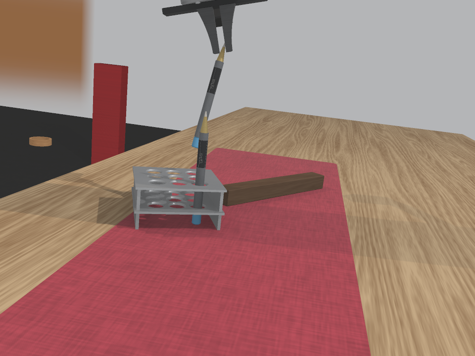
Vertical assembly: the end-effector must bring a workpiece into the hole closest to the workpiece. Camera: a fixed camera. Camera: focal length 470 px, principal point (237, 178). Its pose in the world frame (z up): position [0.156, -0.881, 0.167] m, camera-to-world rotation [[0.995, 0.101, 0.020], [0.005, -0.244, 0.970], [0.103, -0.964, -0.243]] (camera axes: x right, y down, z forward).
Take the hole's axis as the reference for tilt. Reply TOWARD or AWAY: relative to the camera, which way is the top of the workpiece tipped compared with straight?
AWAY
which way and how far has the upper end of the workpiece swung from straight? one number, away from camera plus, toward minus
+9°
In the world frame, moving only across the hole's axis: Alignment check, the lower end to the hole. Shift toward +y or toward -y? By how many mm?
Can't tell exactly from this view: somewhere between 12.0 mm -y and 6.0 mm +y. I'd look again from closer, or from another side.
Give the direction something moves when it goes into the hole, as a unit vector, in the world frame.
[0.00, 0.00, -1.00]
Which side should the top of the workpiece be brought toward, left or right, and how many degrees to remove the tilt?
Left, 11°
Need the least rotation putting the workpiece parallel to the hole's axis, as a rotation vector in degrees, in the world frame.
[9, -10, 0]
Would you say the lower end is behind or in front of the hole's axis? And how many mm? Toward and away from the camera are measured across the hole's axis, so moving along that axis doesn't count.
Hard to tell from this view: probably between 4.0 mm in front and 15.0 mm behind. A closer look or another angle would help.
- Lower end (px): (195, 147)
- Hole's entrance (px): (193, 173)
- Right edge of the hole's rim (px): (200, 173)
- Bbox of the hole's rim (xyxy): [186, 171, 200, 174]
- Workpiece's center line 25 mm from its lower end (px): (201, 125)
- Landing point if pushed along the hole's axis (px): (193, 172)
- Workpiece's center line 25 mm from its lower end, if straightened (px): (197, 124)
